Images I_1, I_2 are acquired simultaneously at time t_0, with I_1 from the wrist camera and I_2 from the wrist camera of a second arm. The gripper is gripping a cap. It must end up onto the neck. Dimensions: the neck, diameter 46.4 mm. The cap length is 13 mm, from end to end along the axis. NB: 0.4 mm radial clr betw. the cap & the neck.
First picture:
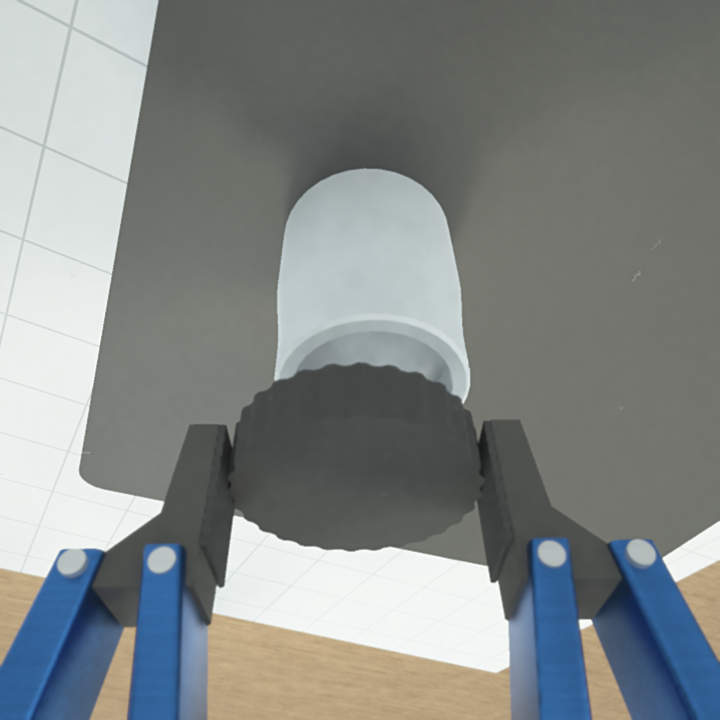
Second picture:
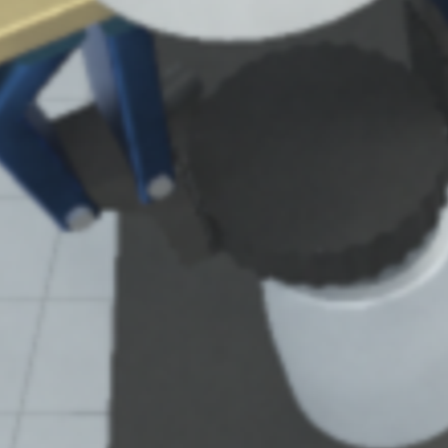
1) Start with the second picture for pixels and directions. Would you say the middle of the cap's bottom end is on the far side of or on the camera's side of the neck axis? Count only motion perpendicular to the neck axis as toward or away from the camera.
Camera's side
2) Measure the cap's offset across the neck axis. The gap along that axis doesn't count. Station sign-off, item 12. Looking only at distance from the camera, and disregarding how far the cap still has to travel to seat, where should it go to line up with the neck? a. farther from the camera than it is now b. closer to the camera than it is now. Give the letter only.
a
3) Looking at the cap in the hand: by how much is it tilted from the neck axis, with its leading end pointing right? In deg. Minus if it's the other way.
-1
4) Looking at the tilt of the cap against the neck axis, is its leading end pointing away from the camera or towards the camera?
Away
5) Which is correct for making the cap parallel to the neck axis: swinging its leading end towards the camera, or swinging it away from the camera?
Towards
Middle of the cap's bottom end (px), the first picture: (355, 443)
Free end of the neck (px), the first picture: (372, 390)
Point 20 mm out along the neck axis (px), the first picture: (375, 459)
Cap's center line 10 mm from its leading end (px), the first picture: (355, 482)
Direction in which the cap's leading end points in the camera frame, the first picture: [-0.01, -0.74, 0.67]
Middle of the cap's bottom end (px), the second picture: (325, 181)
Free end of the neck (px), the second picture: (354, 215)
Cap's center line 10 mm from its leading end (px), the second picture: (318, 152)
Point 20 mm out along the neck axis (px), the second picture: (339, 157)
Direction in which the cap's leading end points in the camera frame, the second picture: [0.01, 0.46, 0.89]
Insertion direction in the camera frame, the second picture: [0.03, 0.49, 0.87]
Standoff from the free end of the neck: 15 mm
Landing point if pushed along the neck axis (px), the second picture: (337, 225)
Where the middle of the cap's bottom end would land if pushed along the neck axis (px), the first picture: (354, 392)
